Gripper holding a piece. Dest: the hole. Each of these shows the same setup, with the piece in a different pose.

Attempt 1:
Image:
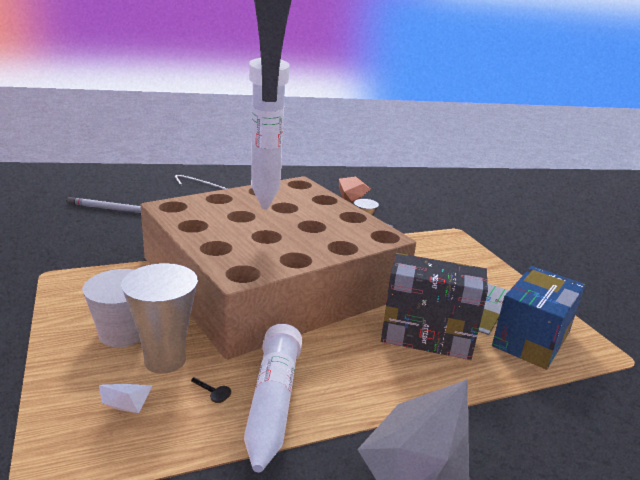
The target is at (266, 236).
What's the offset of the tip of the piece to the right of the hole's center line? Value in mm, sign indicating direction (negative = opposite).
-2
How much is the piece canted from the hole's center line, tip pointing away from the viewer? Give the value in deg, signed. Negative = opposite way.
9
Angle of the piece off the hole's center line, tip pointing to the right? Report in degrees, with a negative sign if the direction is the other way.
0
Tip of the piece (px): (265, 207)
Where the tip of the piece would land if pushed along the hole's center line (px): (264, 236)
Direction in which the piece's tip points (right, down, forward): [-0.08, 0.81, 0.57]
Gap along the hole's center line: 29 mm

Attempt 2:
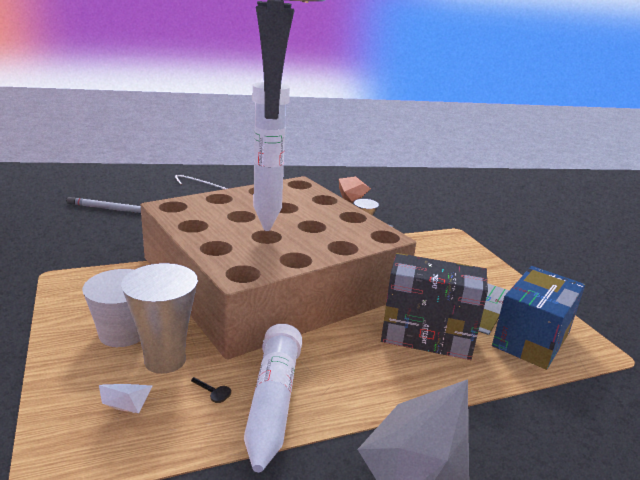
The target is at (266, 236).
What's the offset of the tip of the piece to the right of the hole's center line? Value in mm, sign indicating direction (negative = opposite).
0
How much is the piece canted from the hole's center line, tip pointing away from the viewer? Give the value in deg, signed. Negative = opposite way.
0
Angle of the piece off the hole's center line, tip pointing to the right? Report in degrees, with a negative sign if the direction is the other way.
0
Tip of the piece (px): (267, 229)
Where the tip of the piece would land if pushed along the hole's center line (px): (266, 236)
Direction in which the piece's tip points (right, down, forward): [-0.07, 0.90, 0.44]
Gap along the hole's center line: 7 mm

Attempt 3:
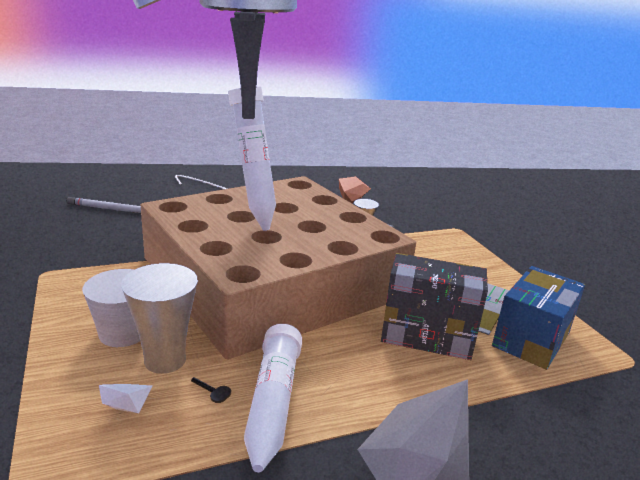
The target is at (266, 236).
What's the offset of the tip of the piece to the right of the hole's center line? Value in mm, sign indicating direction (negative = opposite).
-1
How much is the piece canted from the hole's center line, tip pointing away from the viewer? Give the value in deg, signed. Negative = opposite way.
-18
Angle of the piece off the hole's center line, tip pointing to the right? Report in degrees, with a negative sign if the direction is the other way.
10
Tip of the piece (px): (266, 229)
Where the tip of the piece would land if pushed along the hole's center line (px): (266, 231)
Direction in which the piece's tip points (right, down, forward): [0.13, 0.98, 0.17]
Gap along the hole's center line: 1 mm

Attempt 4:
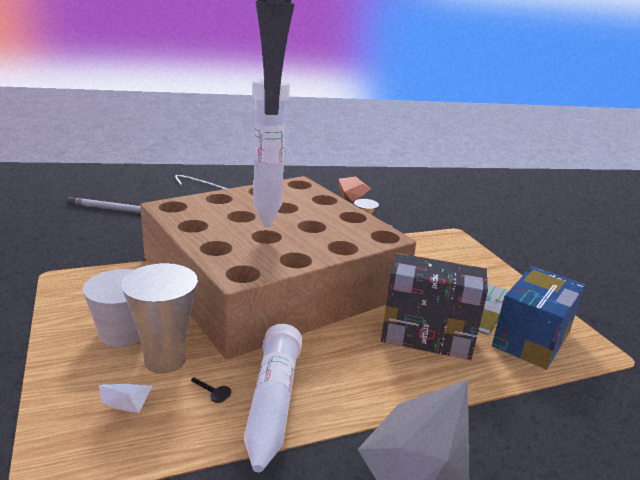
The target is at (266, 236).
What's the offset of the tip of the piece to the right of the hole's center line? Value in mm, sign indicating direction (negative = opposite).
0
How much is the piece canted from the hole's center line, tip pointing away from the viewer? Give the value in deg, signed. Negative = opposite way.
0
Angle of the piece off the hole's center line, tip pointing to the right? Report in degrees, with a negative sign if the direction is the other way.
0
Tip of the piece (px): (266, 226)
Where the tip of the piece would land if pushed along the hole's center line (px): (266, 236)
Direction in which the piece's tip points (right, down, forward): [-0.07, 0.89, 0.44]
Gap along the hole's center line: 11 mm

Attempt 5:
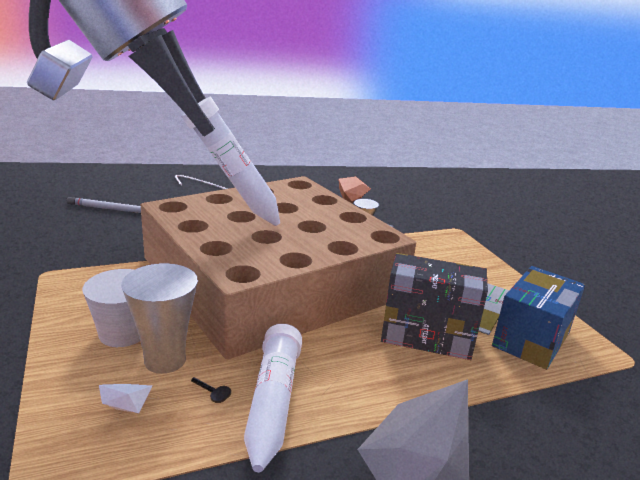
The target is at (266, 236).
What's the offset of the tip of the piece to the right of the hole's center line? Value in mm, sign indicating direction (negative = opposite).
10
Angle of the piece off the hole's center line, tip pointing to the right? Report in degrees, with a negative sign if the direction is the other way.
35
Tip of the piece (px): (277, 223)
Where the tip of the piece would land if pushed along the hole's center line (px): (277, 228)
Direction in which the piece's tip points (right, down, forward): [0.51, 0.77, 0.39]
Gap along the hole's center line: 5 mm

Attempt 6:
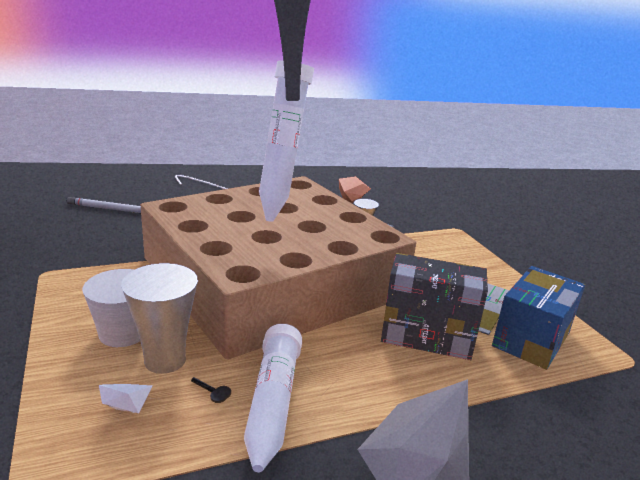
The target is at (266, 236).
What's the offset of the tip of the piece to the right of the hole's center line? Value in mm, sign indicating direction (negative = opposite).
2
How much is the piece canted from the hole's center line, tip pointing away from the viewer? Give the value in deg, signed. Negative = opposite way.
-17
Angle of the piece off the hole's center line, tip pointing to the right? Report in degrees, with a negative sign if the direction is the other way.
-8
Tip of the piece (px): (269, 220)
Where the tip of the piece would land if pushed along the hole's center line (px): (268, 252)
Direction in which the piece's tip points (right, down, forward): [-0.18, 0.97, 0.15]
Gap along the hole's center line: 30 mm

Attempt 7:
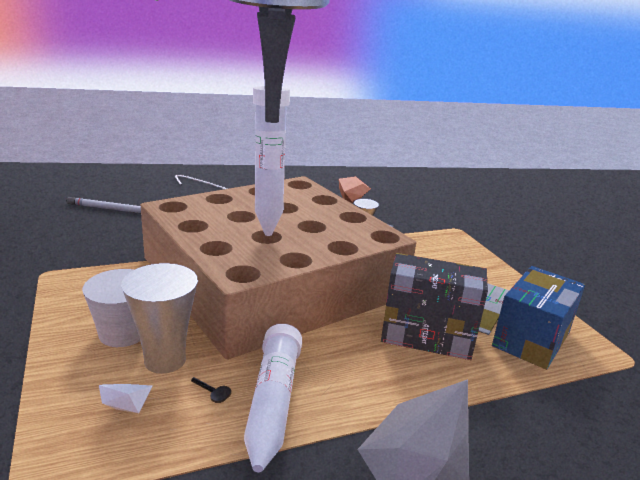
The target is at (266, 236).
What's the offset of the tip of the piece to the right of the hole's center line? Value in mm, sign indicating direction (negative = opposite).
2
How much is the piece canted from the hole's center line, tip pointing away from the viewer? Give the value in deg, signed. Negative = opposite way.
-4
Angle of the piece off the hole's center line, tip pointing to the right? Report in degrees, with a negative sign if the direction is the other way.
1
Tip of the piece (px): (268, 234)
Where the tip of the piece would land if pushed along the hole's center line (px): (268, 239)
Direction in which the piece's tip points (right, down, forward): [-0.05, 0.93, 0.37]
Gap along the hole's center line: 5 mm
